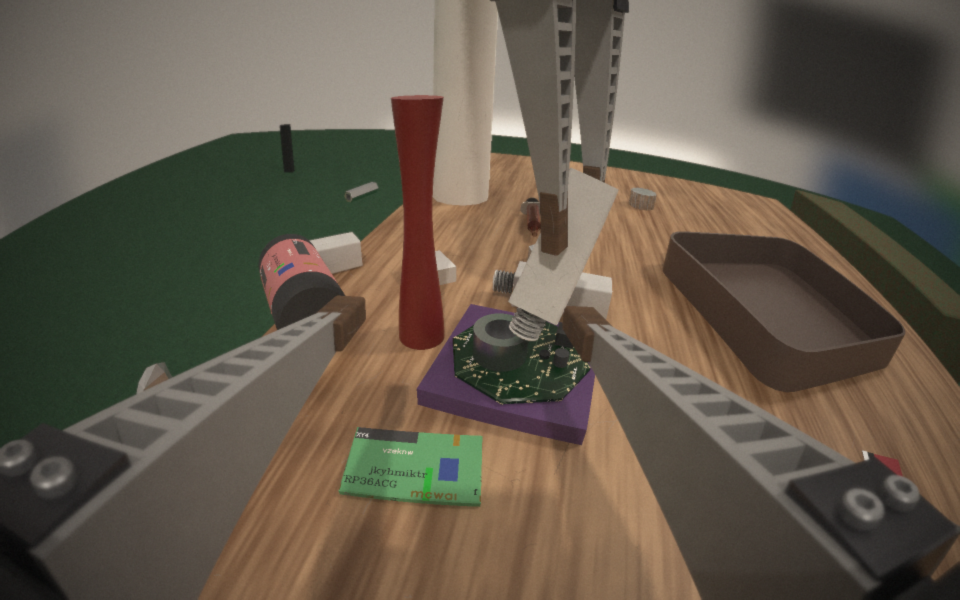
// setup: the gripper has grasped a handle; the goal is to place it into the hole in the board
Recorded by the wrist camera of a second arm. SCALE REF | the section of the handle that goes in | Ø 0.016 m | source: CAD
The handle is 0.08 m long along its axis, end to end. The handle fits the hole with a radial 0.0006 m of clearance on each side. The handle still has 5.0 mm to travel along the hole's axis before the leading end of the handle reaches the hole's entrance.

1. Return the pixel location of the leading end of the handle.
(523, 332)
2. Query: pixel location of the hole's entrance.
(501, 329)
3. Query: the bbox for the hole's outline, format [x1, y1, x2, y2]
[484, 319, 518, 339]
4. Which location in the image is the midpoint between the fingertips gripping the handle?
(575, 231)
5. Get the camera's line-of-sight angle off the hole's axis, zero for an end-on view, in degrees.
55
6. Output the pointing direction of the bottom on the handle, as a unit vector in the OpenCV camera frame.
[-0.36, 0.86, 0.35]
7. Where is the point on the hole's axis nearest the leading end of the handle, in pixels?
(502, 320)
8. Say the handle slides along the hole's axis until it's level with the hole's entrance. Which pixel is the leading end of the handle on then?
(522, 341)
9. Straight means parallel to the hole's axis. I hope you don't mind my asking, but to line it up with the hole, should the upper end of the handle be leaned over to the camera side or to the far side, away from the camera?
Camera side
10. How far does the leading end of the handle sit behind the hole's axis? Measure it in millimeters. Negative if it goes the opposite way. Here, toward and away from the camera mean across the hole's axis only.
-8
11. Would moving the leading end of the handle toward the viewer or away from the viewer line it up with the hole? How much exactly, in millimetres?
8 mm away
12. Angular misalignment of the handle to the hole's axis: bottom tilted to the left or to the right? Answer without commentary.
Left
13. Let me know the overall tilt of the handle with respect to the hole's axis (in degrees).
21
